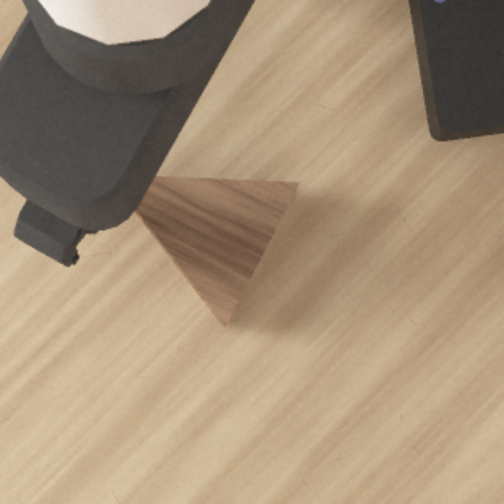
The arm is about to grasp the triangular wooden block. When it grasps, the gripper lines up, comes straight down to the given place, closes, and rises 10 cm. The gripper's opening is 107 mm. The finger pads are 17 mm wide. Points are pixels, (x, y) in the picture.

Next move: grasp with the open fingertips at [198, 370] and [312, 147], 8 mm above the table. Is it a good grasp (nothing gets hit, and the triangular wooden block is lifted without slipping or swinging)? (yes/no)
yes
